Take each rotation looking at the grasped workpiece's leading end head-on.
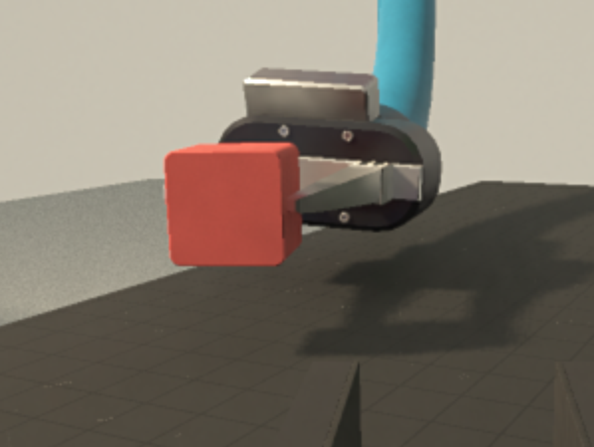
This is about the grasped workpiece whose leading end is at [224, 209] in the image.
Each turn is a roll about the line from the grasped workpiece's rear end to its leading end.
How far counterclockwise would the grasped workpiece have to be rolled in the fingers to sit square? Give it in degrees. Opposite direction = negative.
-4
